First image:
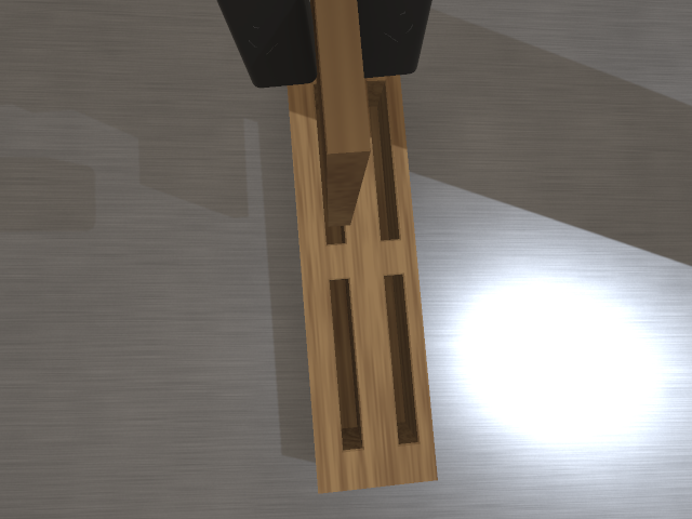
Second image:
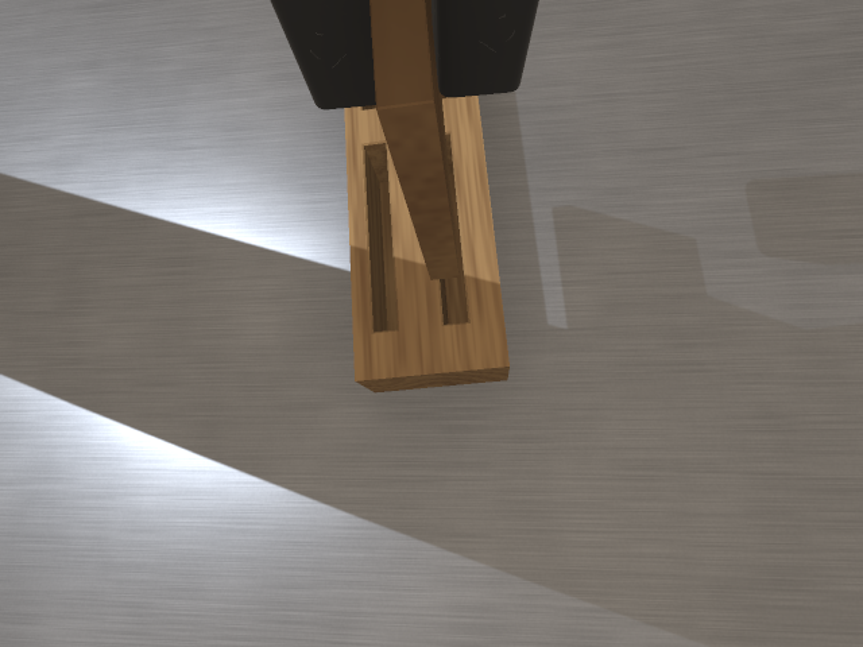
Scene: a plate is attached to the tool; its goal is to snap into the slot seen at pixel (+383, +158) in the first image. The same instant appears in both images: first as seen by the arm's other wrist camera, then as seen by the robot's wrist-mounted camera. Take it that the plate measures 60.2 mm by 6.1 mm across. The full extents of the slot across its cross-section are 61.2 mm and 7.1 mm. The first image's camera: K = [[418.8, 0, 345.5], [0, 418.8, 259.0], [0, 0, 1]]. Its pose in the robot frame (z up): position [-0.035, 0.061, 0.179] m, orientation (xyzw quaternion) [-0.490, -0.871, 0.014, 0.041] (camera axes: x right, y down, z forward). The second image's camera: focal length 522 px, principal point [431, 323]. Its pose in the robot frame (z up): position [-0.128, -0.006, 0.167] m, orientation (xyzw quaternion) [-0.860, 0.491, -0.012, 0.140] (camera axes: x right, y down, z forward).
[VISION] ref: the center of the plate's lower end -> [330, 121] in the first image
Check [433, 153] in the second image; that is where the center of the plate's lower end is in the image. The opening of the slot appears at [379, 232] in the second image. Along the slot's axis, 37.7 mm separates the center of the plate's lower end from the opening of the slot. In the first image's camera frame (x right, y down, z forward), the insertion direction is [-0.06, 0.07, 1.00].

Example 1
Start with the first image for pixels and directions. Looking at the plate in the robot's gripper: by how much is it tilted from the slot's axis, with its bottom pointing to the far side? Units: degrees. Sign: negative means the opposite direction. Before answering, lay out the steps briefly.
Bottom at [330, 121]
30 mm back along its center line: [330, 62]
If it were straight, that would be at [333, 66]
The difference has a component of 3.1 px to the far side
At about 4.53 px/mm, that's 3.1 / 4.53 = 0.7 mm
Its upper end leans asin(0.7 / 30) = 1° that way, so its bottom points to the near side
Answer: -1
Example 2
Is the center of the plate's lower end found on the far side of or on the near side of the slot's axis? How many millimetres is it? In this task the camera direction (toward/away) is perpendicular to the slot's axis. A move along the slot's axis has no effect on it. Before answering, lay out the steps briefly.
The first image: bottom at [330, 121], slot at [383, 158]
The second image: bottom at [433, 153], slot at [379, 232]
Let g be the gap along the axis, d the offset away from the first image's camera, and s the offset to the right in the first image
s ≈ -19.6 mm
In the first image it looks 2.9 mm out along the axis: 0.33 g + 0.93 d + 0.17 s = 2.9
In the second image it looks 10.3 mm out along the axis: 0.46 g - 0.67 d + 0.58 s = 10.3
Solving: g = 37.5 mm, d = -6.6 mm
Answer: near side, 6.6 mm
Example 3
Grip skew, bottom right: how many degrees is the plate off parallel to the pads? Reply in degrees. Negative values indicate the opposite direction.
-4
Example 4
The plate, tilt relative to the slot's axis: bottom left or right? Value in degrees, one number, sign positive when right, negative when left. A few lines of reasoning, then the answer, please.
Bottom at [330, 121]
30 mm back along its center line: [330, 62]
If it were straight, that would be at [333, 66]
The difference has a component of 3.8 px left
At about 4.73 px/mm, that's 3.8 / 4.73 = 0.8 mm
Its upper end leans asin(0.8 / 30) = 2° that way, so its bottom points right
Answer: 2
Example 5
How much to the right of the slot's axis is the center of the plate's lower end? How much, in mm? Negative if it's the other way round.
-19.6
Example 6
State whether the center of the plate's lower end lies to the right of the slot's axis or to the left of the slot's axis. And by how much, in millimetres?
left, 19.6 mm
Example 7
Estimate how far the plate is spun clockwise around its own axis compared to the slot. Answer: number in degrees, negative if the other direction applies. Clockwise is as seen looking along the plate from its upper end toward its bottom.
0
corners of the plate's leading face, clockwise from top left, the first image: [311, 22], [332, 21], [350, 225], [328, 227]
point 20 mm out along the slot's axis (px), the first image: [392, 140]
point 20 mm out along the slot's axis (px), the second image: [363, 200]
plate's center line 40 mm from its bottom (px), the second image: [409, 11]
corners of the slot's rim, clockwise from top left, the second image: [363, 144], [385, 141], [397, 329], [372, 331]
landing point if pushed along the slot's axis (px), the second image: [448, 225]
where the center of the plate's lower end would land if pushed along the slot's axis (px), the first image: [328, 161]
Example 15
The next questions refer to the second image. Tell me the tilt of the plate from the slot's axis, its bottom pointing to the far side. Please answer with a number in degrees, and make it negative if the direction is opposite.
2
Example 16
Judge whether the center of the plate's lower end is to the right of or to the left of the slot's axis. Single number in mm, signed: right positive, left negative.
19.9
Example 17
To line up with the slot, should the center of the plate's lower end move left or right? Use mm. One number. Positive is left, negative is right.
19.9
